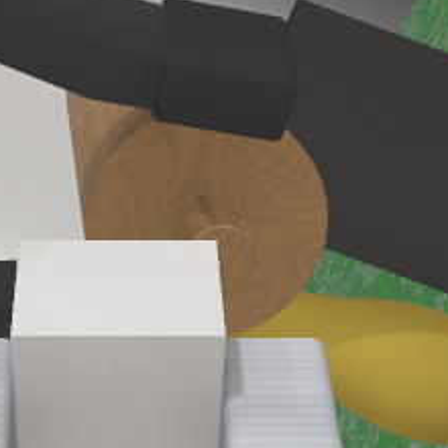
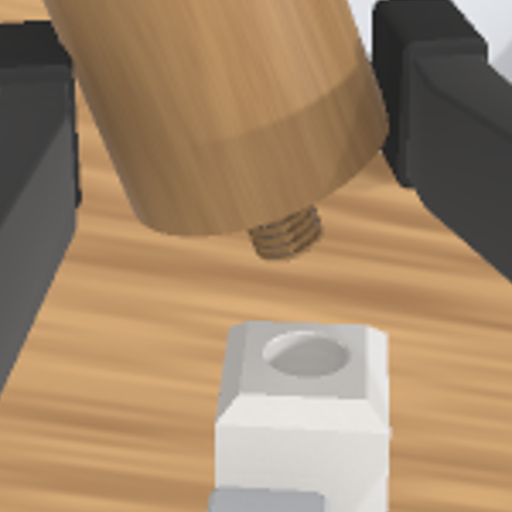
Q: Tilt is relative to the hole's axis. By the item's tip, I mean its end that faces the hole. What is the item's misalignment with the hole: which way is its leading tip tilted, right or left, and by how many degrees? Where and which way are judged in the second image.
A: Right, 19 degrees
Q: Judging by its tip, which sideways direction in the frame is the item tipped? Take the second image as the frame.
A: Right
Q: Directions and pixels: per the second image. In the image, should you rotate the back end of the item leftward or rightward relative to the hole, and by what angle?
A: Rightward, 19°
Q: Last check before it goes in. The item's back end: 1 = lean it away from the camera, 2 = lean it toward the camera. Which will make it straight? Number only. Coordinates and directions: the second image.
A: 1
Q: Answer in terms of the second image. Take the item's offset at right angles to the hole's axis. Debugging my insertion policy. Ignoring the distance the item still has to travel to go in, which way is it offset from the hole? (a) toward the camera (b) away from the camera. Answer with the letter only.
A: b
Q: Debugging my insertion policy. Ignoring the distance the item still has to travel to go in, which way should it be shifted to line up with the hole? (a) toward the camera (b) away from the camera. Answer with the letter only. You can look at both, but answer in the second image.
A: a
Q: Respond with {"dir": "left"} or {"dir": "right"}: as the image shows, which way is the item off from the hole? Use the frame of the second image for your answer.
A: {"dir": "left"}
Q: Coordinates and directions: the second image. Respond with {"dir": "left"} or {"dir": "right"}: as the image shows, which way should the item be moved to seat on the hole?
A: {"dir": "right"}
